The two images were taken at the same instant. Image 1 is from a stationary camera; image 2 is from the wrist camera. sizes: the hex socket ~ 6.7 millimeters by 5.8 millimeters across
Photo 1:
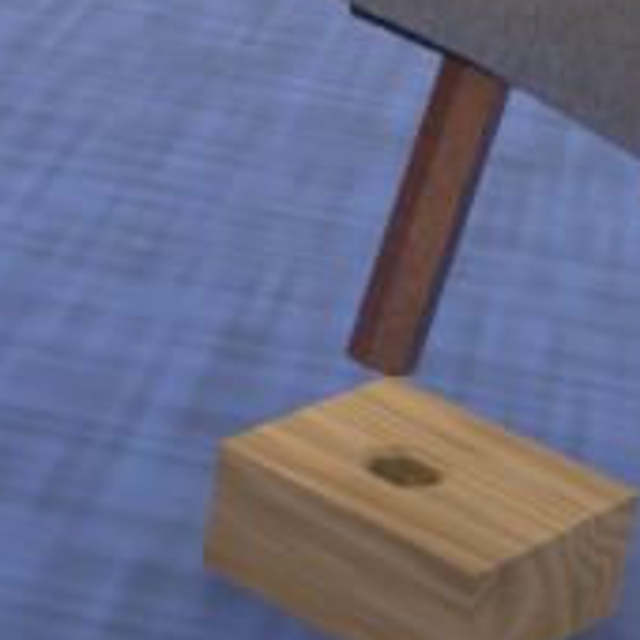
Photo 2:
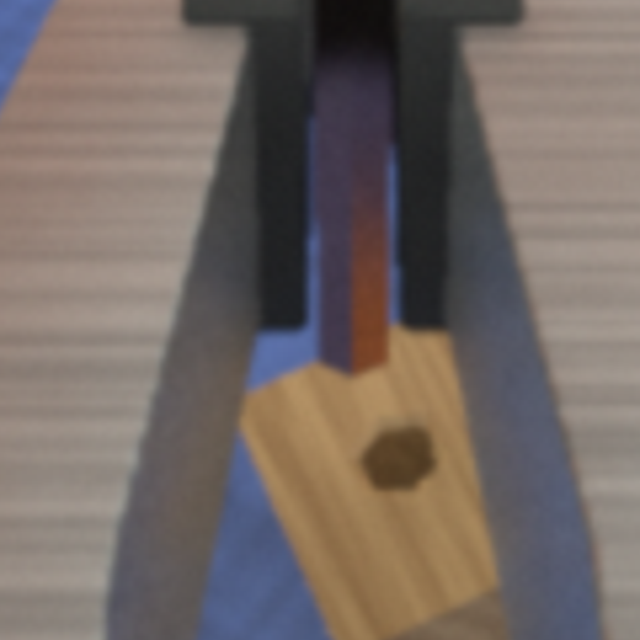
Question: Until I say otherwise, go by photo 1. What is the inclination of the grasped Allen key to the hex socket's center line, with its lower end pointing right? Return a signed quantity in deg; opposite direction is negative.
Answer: -8
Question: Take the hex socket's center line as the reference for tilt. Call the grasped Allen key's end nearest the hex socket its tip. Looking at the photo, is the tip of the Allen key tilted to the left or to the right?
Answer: To the left.
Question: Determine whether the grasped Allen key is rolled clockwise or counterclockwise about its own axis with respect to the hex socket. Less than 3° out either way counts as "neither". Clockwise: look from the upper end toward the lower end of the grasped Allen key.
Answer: clockwise
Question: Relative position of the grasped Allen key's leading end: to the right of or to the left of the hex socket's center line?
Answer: left
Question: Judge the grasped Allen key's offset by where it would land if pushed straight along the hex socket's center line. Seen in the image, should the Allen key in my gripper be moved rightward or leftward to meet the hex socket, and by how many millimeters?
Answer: Rightward, 3.7 mm
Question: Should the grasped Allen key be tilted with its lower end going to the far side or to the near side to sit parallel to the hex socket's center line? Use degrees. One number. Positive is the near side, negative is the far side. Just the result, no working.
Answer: -12
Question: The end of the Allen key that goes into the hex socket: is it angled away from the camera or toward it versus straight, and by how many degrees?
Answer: Toward the camera, 12°
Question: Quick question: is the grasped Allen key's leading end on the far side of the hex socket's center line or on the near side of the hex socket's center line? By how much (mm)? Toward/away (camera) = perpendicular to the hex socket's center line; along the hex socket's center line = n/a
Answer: far side, 2.4 mm
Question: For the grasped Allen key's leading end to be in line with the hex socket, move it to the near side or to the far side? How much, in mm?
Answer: near side, 2.4 mm
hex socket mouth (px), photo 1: [405, 466]
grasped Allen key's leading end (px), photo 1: [378, 366]
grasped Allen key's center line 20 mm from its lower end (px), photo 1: [455, 139]
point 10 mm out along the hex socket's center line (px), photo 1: [425, 358]
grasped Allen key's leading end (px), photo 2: [353, 352]
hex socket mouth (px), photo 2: [396, 452]
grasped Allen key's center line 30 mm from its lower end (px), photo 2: [353, 38]
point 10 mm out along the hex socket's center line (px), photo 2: [365, 370]
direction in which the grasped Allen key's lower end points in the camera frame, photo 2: [0.00, 0.83, 0.56]
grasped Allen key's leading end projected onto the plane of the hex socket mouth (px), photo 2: [376, 414]
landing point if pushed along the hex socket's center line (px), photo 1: [365, 446]
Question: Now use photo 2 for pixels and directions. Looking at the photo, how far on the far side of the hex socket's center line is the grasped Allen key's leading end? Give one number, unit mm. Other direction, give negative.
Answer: 4.3
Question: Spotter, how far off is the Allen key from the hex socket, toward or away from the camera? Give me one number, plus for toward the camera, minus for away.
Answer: -4.3 mm
